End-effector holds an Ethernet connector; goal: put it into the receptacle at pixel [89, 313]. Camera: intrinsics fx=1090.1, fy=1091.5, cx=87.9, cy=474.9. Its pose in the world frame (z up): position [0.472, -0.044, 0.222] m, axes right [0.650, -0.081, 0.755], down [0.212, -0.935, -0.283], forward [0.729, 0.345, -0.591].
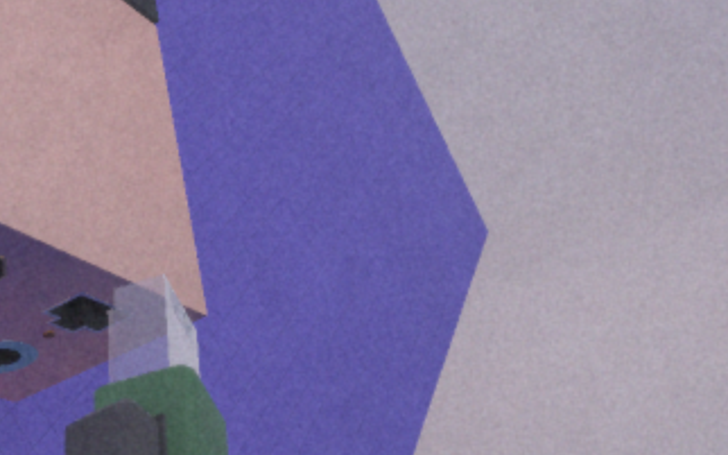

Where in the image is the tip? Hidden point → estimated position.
(155, 309)
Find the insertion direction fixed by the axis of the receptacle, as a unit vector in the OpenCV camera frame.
[-0.13, -0.95, 0.29]
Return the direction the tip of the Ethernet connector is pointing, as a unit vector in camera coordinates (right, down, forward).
[0.00, -0.84, 0.54]
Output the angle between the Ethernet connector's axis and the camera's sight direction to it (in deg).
49°
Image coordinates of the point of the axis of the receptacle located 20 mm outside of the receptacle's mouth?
(107, 436)
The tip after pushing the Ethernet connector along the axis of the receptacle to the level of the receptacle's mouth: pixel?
(141, 217)
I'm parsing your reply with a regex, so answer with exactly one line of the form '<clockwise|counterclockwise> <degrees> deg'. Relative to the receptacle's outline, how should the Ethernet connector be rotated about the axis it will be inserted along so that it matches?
counterclockwise 17 deg
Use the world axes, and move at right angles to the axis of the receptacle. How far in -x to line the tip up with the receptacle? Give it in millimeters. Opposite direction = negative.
-16.0
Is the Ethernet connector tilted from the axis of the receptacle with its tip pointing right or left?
right
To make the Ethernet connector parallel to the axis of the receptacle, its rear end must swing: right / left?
right
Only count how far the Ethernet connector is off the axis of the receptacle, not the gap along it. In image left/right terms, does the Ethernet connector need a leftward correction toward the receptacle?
Yes
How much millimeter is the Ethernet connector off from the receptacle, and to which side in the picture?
9.1 mm to the right
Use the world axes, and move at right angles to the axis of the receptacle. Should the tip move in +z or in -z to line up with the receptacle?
-z
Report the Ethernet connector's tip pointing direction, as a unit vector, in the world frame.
[0.21, 0.97, -0.08]
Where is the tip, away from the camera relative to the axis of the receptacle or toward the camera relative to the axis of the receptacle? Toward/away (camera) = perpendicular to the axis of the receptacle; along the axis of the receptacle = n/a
toward
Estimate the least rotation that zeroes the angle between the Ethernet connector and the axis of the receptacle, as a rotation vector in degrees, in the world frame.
[5, 0, 16]
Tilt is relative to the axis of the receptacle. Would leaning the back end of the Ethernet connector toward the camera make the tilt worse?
Yes
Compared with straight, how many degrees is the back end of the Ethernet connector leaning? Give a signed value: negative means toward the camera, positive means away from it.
-16°
